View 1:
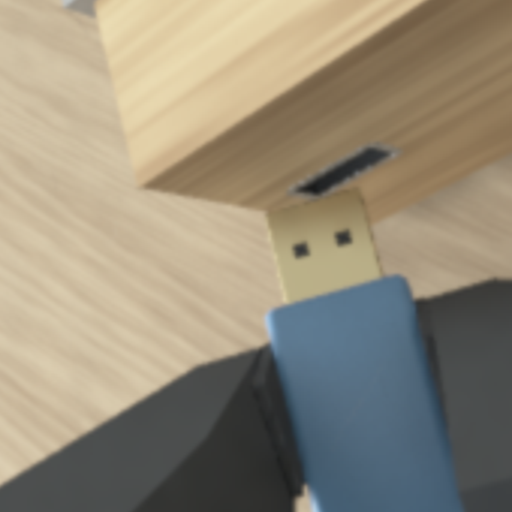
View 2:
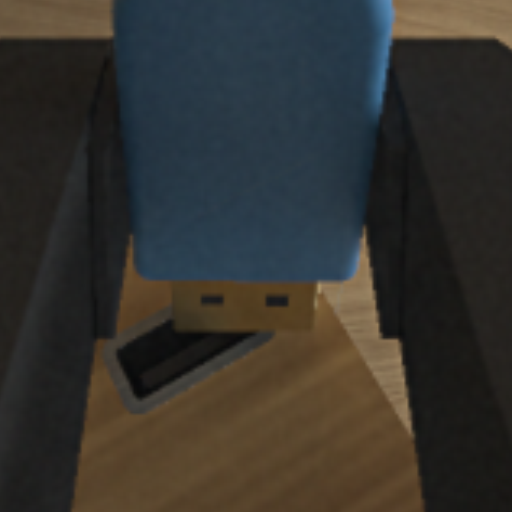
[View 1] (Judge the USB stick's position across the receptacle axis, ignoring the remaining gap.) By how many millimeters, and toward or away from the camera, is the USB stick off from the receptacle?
2 mm away from the camera.
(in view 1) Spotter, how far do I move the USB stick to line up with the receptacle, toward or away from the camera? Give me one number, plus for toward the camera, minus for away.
+2 mm
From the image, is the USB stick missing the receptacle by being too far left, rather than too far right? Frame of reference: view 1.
Yes
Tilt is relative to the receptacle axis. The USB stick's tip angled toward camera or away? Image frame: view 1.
toward
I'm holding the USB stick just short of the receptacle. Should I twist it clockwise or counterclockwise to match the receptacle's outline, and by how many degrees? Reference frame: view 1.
Counterclockwise, 30 degrees.
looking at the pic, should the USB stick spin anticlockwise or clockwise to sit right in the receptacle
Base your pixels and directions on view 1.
anticlockwise
